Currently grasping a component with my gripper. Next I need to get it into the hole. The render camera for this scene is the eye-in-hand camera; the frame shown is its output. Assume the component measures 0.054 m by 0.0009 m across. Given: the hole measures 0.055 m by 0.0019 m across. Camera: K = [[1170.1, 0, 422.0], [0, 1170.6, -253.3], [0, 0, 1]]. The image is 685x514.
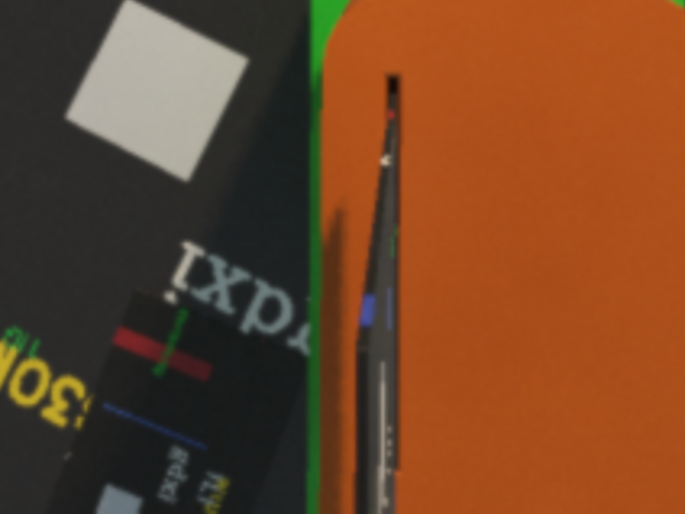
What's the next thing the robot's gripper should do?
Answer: It's lined up and straight, so slide it straight in.
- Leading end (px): (392, 297)
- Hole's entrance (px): (391, 270)
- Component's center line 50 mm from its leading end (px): (380, 493)
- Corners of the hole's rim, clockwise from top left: (385, 79), (398, 79), (397, 468), (384, 468)
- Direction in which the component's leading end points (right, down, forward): [0.00, 0.10, 0.99]
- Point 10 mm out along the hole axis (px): (389, 296)
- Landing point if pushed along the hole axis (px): (394, 271)
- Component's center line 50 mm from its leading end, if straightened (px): (379, 493)
